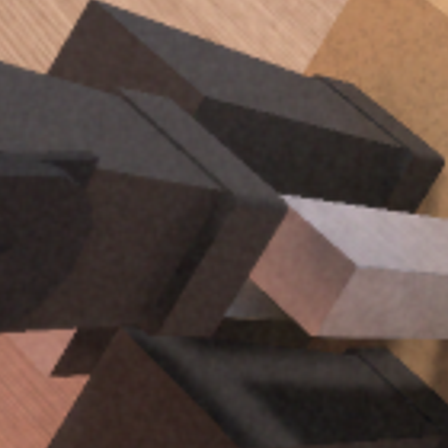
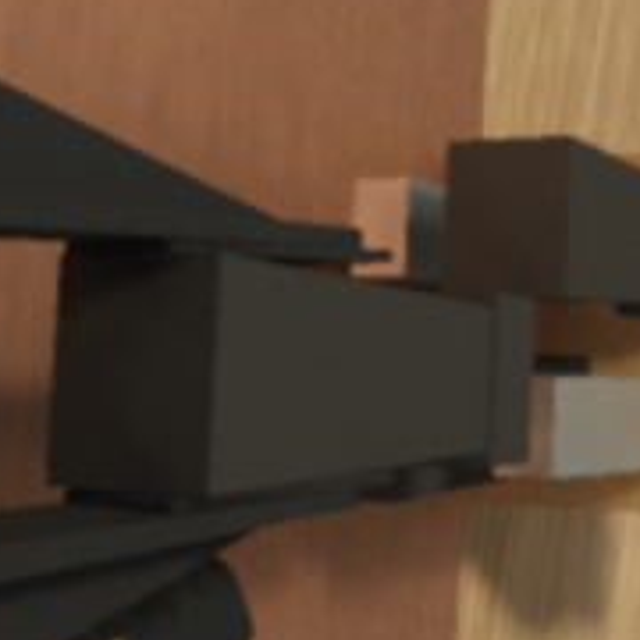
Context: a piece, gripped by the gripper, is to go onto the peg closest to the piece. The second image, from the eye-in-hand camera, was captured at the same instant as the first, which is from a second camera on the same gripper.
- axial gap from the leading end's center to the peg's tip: 11.6 mm
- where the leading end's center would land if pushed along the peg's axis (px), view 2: (532, 380)
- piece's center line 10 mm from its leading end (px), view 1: (116, 206)
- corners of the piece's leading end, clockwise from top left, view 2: (429, 296), (537, 296), (530, 465), (421, 459)
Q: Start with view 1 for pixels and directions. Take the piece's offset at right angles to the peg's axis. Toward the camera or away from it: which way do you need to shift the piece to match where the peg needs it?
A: Toward
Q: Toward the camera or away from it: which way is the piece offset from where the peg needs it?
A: Away
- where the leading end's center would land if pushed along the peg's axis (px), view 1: (261, 224)
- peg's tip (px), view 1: (294, 264)
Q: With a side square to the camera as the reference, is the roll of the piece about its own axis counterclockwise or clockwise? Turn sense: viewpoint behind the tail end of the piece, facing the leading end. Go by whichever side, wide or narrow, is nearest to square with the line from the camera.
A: clockwise
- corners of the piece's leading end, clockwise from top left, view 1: (167, 94), (293, 206), (210, 342), (89, 223)
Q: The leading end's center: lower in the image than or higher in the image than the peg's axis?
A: higher
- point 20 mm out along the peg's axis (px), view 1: (163, 252)
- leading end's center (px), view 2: (478, 379)
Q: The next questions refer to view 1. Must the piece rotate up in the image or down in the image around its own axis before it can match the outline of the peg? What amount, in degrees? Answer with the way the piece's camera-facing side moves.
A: 0°
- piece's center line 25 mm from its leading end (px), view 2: (335, 376)
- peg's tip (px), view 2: (524, 426)
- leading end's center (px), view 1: (188, 215)
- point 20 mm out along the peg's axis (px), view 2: (427, 430)
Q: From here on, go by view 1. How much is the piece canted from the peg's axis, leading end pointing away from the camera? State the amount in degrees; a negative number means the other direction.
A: 0
